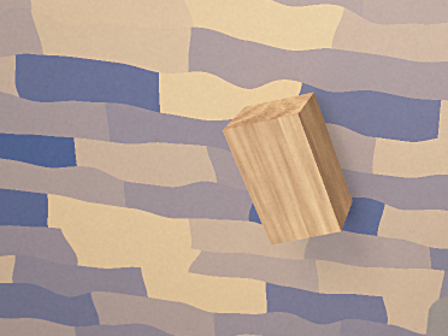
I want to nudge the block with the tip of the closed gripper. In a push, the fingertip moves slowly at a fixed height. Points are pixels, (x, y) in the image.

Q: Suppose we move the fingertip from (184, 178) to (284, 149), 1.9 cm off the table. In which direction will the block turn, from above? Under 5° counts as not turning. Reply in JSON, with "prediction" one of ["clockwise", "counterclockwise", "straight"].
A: {"prediction": "clockwise"}
